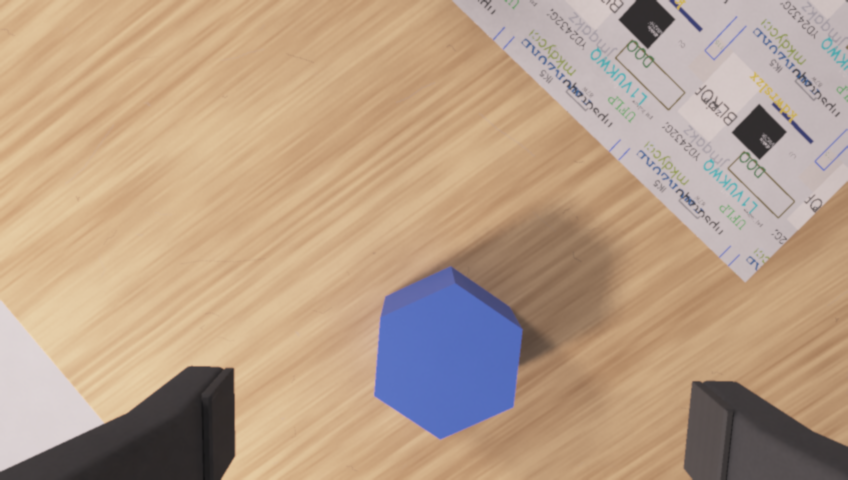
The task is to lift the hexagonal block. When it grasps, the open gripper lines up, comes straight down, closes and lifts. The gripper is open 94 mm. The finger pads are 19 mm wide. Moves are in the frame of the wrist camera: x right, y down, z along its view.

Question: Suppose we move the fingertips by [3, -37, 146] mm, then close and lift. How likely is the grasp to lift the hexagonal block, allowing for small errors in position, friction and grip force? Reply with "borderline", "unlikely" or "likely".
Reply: unlikely

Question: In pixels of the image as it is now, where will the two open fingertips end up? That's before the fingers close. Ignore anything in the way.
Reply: [341, 236] and [554, 242]

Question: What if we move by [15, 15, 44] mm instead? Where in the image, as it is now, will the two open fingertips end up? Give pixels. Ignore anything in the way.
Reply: [335, 423] and [673, 433]

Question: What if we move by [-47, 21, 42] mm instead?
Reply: [110, 444] and [451, 454]

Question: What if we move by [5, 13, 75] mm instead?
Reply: [319, 387] and [605, 395]

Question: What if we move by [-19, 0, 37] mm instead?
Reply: [205, 374] and [558, 384]

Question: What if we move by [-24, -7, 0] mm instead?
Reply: [120, 378] and [572, 391]

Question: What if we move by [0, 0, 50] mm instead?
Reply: [288, 364] and [614, 373]

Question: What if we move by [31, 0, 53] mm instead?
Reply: [395, 361] and [714, 371]
